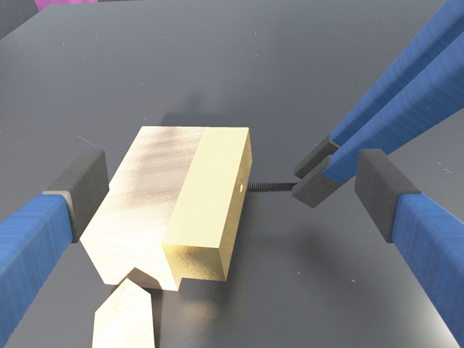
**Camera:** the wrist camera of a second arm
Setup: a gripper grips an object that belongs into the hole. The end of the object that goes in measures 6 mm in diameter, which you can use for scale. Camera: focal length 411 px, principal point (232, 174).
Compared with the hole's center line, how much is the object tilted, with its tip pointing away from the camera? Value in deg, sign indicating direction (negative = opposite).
-3
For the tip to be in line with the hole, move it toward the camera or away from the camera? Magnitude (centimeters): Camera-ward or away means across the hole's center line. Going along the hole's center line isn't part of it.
Unclear from this view: somewhere between 0.3 cm toward and 1.0 cm away. I'd look again from closer, or from another side.
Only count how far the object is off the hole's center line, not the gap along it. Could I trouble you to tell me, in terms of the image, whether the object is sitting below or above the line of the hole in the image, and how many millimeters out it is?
Below, 1 mm
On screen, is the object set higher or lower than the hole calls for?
lower
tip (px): (247, 187)
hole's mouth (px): (240, 185)
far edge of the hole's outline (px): (241, 185)
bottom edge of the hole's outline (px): (240, 191)
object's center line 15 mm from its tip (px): (274, 187)
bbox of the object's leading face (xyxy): [246, 182, 248, 192]
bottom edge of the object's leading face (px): (247, 192)
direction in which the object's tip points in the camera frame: [-0.99, 0.02, 0.15]
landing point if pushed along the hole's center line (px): (241, 187)
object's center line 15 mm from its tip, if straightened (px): (274, 188)
